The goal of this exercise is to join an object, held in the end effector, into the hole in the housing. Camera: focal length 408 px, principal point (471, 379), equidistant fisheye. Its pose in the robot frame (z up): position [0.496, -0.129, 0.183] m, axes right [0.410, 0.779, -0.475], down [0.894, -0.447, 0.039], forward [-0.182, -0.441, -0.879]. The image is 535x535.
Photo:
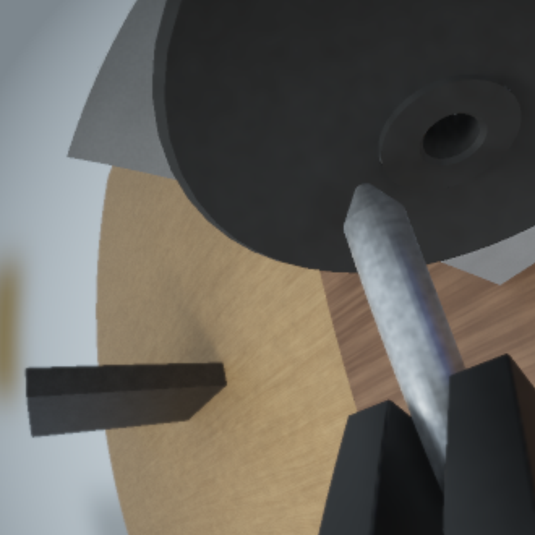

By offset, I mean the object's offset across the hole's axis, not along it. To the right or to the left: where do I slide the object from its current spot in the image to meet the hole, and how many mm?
To the right, 17.2 mm
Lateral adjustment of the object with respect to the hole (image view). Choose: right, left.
Right
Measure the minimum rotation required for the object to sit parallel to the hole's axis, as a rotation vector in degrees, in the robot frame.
[0, -10, 9]
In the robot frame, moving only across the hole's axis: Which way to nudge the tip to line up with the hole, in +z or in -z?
-z
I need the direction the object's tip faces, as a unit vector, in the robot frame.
[-0.97, 0.16, 0.17]
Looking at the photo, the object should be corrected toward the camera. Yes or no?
No
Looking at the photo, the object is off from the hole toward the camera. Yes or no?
Yes
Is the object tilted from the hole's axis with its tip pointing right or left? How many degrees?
right, 5°
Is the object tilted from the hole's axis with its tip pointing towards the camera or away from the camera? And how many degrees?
towards, 12°
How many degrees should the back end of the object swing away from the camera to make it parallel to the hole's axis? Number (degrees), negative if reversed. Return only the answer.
-12
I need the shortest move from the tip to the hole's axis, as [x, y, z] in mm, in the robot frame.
[0.0, 14.7, -9.6]
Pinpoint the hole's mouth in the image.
(453, 140)
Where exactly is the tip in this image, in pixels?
(363, 187)
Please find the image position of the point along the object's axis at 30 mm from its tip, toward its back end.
(425, 359)
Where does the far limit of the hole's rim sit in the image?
(460, 158)
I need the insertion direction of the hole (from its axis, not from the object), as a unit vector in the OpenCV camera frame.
[-0.41, -0.89, 0.18]
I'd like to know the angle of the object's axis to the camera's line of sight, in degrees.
62°
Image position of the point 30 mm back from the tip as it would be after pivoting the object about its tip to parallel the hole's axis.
(432, 347)
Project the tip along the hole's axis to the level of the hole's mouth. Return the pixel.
(357, 173)
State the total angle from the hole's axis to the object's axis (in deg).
13°
